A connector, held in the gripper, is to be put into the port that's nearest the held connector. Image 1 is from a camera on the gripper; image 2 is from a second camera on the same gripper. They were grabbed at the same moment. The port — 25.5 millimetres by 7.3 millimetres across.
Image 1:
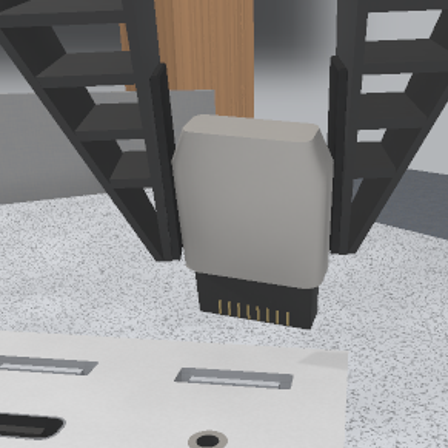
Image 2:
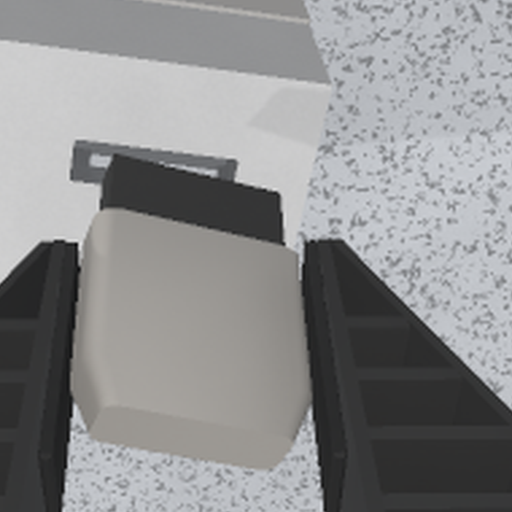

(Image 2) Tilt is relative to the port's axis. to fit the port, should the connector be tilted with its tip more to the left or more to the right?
left

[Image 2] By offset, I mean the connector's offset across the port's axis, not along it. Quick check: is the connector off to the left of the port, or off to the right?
It's off to the right.

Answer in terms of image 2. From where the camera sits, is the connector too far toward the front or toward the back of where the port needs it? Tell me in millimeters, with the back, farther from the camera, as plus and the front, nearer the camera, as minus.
-4 mm

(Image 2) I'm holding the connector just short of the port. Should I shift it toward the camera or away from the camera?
I should shift it away from the camera.

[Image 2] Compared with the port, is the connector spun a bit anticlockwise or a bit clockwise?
clockwise

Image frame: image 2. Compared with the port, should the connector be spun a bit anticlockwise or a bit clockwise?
anticlockwise

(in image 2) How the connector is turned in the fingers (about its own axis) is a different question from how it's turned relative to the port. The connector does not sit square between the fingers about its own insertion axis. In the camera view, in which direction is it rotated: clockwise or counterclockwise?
Clockwise

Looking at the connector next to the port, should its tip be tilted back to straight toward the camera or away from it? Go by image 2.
Its tip should be tilted back away from the camera.

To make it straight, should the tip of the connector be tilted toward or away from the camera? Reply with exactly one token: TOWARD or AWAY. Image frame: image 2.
AWAY

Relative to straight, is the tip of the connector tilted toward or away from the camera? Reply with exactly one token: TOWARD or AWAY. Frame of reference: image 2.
TOWARD
